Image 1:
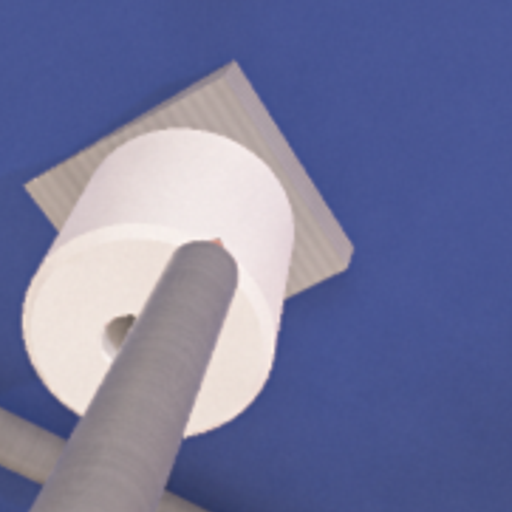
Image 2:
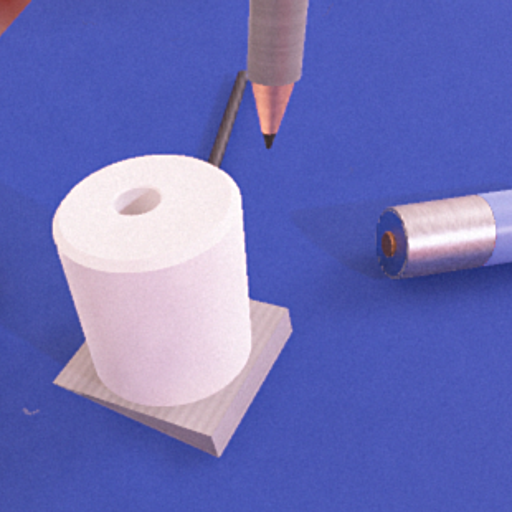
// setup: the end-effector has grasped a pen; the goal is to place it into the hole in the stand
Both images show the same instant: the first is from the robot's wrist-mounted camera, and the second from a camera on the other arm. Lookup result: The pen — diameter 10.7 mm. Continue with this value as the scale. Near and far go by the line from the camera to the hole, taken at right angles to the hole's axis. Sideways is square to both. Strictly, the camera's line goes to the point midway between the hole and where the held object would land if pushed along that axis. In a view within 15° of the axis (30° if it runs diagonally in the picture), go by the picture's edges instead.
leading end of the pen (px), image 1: [217, 241]
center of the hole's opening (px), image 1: [133, 344]
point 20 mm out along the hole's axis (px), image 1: [108, 409]
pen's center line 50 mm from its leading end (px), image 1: [156, 377]
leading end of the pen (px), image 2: [268, 147]
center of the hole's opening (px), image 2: [136, 199]
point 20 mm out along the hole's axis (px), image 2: [120, 118]
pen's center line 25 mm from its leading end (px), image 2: [277, 21]
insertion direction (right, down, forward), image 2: [0.16, 0.65, 0.75]
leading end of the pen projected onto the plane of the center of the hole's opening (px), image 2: [270, 186]
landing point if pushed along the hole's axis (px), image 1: [225, 215]

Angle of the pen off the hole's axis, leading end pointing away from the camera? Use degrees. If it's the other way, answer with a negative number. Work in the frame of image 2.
-4

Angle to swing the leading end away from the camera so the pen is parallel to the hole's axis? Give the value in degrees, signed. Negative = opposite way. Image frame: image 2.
+4

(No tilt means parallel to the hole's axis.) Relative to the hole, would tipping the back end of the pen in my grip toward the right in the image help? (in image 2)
No

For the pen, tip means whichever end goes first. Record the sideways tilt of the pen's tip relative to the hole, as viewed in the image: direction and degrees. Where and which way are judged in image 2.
Left, 6°

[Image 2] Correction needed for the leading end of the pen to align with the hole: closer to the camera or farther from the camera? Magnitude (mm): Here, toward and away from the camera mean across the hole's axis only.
farther, 3 mm

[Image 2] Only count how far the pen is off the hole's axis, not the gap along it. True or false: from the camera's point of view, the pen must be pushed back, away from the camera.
True
